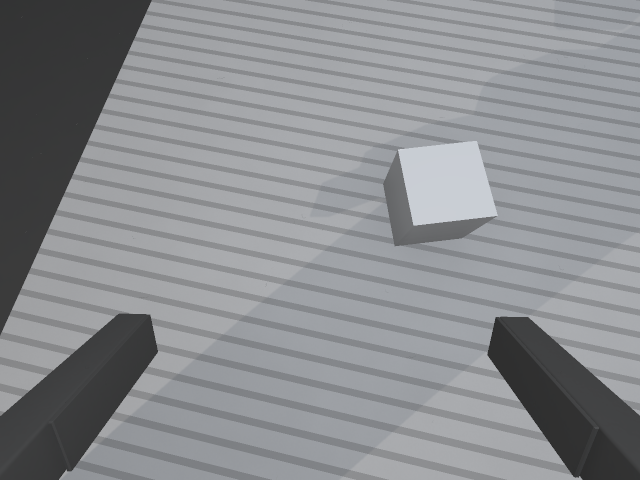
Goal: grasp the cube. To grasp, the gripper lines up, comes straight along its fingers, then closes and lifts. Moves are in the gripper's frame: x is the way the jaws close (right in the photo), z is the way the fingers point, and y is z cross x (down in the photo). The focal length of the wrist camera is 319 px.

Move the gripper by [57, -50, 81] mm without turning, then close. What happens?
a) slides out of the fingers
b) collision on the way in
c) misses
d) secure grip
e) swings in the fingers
d

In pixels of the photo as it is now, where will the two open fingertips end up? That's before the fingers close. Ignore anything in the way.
[327, 153] and [542, 154]

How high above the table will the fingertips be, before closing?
35 mm
